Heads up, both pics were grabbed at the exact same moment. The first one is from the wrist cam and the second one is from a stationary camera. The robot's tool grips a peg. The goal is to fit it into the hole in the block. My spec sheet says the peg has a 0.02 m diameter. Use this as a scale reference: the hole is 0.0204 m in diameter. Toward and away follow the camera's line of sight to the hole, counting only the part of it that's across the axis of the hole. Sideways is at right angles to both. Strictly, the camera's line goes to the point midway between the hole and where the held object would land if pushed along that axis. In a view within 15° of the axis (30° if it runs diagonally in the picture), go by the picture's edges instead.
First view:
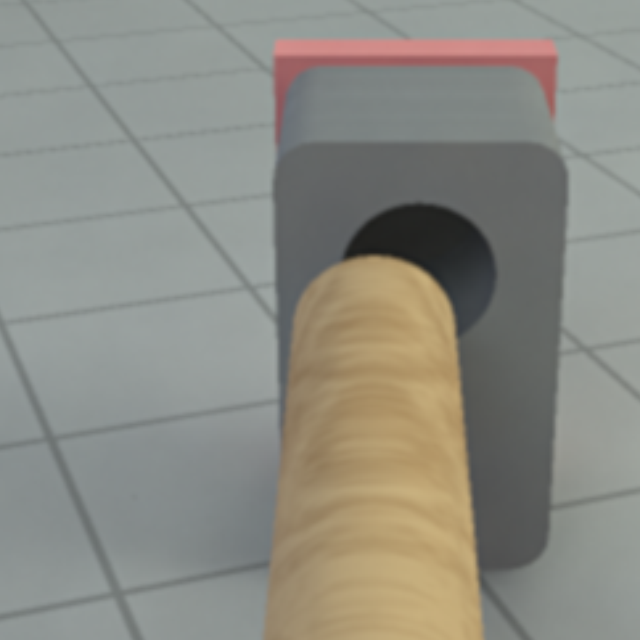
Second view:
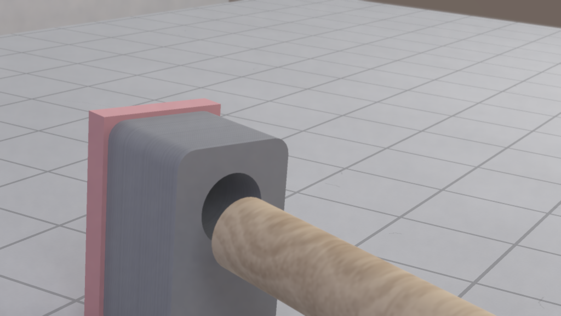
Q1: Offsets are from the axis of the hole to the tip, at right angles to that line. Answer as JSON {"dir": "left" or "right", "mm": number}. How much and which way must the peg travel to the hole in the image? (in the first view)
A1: {"dir": "right", "mm": 5.8}
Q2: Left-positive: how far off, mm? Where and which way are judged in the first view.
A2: 5.8 mm
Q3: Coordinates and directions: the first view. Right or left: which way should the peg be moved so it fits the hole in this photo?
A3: right
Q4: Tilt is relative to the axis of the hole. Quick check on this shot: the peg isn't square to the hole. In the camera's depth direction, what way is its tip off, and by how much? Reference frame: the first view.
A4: Toward the camera, 2°
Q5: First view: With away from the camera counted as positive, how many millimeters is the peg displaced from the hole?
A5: 1.8 mm
